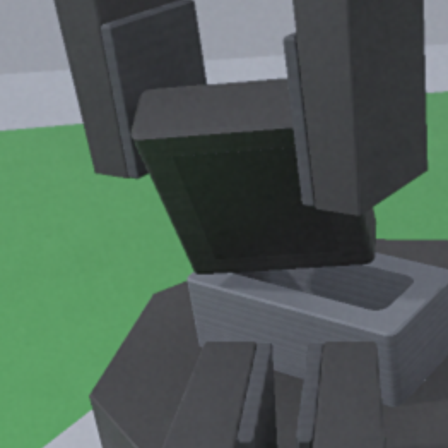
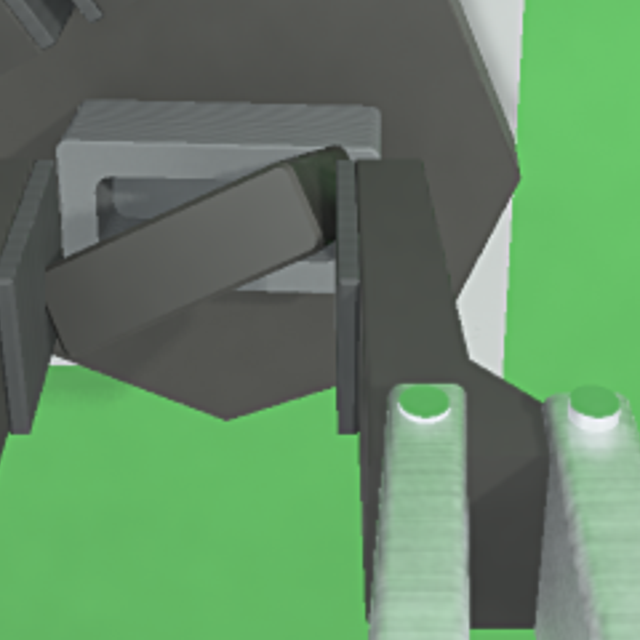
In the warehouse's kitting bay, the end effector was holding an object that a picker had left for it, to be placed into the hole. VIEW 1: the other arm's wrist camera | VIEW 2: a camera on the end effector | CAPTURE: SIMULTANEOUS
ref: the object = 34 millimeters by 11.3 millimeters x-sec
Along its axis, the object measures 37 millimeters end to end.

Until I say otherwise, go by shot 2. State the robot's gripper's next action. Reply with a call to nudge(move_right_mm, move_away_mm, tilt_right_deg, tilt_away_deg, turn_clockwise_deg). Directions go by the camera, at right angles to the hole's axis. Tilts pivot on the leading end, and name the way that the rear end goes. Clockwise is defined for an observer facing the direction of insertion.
nudge(-4.7, 3.3, 12, 19, 27)

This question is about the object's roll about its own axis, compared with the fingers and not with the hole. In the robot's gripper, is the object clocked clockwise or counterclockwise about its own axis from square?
Counterclockwise

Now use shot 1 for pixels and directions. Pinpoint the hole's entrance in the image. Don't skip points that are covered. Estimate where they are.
(318, 274)

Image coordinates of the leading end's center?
(285, 247)

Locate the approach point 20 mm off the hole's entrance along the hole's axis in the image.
(307, 177)

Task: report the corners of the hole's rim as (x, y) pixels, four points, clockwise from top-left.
(222, 270), (263, 240), (419, 278), (382, 313)

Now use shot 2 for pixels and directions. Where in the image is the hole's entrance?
(218, 219)

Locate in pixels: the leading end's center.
(250, 226)

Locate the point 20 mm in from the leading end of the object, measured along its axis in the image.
(213, 243)

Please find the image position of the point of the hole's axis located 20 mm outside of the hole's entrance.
(200, 291)

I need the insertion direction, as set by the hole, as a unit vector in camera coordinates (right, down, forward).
[0.06, -0.36, 0.93]

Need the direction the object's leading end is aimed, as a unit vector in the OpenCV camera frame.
[0.19, 0.01, 0.98]

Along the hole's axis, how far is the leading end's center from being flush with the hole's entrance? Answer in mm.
6 mm

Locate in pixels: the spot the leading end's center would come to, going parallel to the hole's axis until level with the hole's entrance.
(254, 207)

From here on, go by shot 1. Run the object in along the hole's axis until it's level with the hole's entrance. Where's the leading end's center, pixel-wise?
(289, 273)

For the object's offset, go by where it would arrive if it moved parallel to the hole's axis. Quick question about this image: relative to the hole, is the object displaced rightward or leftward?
It's displaced leftward.

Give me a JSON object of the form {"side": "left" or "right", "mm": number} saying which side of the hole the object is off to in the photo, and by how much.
{"side": "left", "mm": 5}
